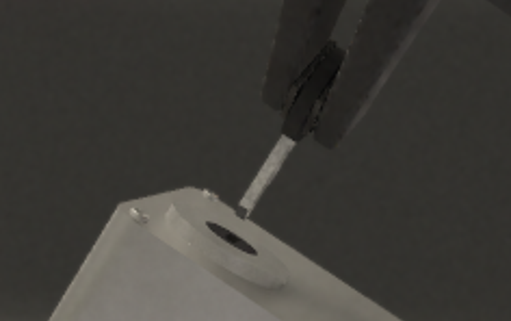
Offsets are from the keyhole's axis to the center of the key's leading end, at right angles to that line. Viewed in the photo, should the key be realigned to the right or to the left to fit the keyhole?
Right
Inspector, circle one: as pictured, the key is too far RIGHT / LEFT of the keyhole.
Left
